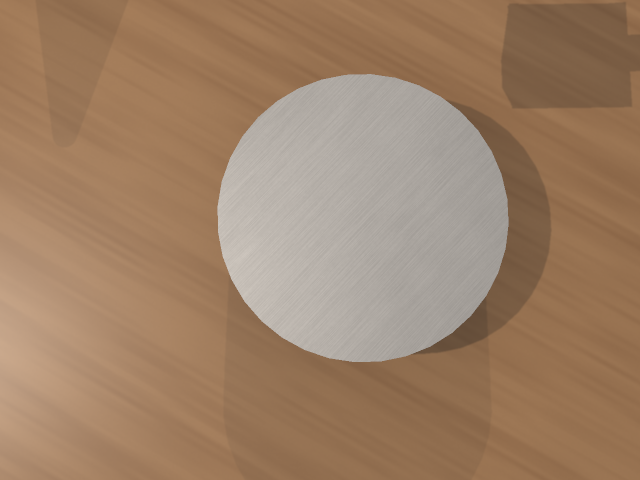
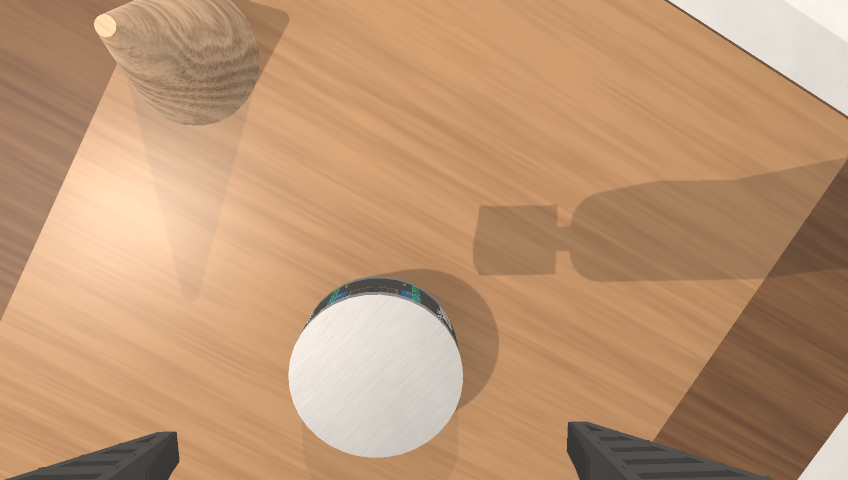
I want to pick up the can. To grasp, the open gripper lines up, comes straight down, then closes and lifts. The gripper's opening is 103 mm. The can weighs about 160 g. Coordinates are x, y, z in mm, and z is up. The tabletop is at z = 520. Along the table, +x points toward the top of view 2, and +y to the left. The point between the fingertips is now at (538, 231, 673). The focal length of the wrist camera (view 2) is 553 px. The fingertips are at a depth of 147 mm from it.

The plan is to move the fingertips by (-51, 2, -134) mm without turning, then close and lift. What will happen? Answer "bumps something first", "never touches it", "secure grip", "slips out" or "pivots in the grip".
secure grip

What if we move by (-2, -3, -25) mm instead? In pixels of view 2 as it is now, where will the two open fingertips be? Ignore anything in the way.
(221, 407) and (554, 399)

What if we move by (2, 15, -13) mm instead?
(140, 415) and (502, 406)

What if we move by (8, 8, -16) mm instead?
(169, 389) and (525, 381)
